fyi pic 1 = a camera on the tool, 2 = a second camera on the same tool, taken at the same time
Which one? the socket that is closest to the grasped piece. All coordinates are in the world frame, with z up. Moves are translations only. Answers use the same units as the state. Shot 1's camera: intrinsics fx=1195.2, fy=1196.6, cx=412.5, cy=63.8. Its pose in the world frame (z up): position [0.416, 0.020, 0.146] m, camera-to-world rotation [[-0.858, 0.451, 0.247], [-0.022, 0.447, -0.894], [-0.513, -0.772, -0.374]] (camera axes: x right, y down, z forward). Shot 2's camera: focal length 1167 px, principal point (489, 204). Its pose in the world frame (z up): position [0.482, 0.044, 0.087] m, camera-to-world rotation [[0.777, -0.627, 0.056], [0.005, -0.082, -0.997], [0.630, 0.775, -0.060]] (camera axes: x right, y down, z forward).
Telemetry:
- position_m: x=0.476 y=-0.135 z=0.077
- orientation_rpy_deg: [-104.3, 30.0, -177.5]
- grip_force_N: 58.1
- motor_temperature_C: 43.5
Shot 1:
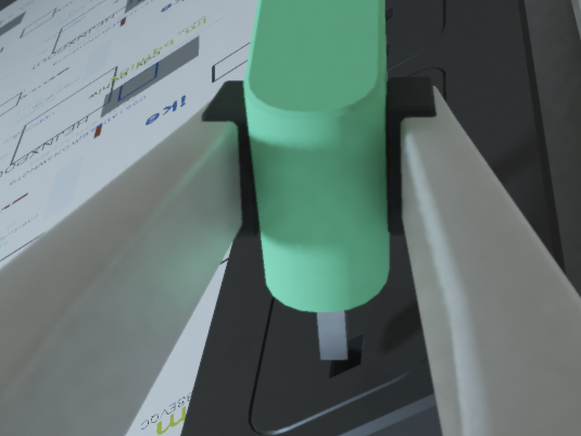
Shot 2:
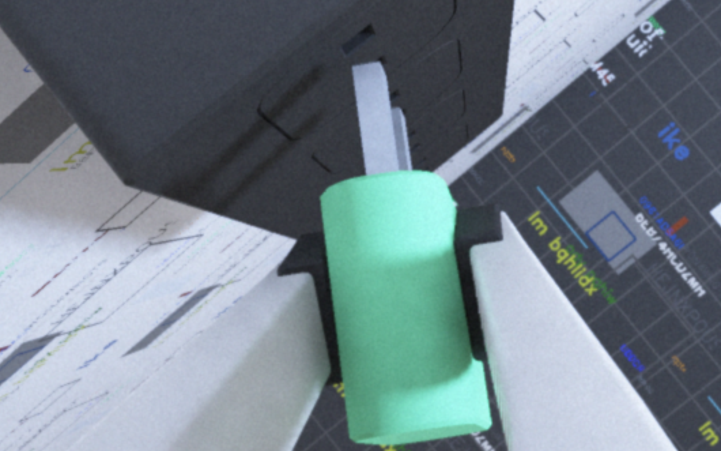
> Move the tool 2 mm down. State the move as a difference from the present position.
x=0.000 y=0.000 z=-0.002
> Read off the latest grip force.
58.1 N
